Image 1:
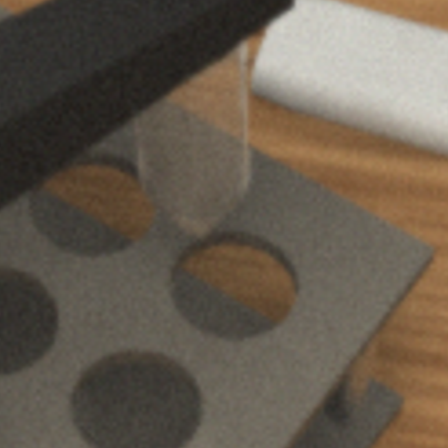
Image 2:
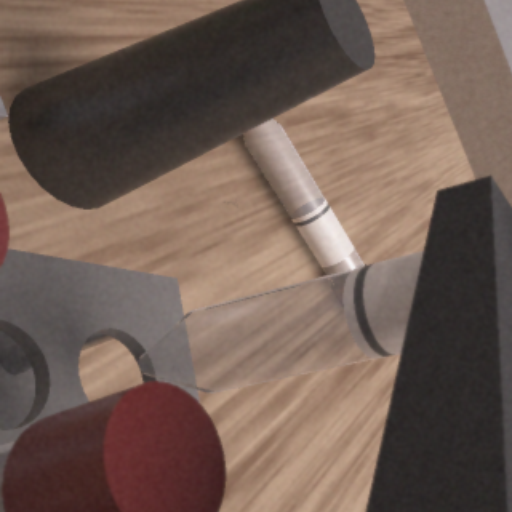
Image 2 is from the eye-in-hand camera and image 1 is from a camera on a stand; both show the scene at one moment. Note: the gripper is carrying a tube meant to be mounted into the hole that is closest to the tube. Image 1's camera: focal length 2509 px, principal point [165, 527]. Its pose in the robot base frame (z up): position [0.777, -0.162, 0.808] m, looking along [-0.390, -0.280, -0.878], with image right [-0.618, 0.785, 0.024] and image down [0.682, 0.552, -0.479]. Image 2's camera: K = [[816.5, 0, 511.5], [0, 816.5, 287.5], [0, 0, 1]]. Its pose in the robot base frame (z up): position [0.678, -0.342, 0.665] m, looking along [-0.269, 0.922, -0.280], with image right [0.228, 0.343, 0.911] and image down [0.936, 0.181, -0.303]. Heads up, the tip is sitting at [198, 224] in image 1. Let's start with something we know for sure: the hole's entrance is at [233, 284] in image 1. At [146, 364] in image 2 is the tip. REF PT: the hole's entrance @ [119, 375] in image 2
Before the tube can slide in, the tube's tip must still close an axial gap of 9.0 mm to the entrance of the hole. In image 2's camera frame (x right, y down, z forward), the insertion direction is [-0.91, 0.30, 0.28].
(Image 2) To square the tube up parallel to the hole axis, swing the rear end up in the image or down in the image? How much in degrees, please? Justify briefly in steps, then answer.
Tip at [146, 364]
30 mm back along its center line: [332, 321]
If it were straight, that would be at [331, 299]
The difference has a component of 20.8 px down in the image
At about 7.88 px/mm, that's 20.8 / 7.88 = 2.6 mm
Its rear end leans asin(2.6 / 30) = 5° that way, so its tip points up in the image
Answer: Up, 5 degrees
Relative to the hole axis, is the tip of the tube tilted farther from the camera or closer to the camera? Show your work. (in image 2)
If it were straight, the tube would be seen about 49° from end-on
It's seen about 47° from end-on
Its rear end leans 49 - 47 = 2° closer to the camera, so its tip points farther from the camera
Answer: Farther
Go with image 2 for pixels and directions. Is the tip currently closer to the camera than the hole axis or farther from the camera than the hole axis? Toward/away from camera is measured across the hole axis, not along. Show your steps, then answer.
Image 2: tip at [146, 364], hole at [119, 375]
Image 1: tip at [198, 224], hole at [233, 284]
Let g be the gap along the axis, d the offset away from image 2's camera, and s the offset downward in image 2
s ≈ -0.2 mm
In image 2 it looks 3.6 mm out along the axis: 0.74 g + 0.67 d = 3.6
In image 1 it looks -4.4 mm across the axis (right is positive): 0.97 d - 0.24 s = -4.4
Solving: g = 9.0 mm, d = -4.6 mm
Answer: Closer
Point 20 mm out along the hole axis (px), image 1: [242, 176]
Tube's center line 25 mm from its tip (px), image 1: [189, 92]
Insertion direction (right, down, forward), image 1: [-0.02, 0.48, 0.88]
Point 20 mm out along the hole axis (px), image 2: [231, 336]
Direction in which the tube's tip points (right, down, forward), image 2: [-0.92, 0.21, 0.32]
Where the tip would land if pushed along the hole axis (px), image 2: [96, 382]
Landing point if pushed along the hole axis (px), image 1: [195, 272]
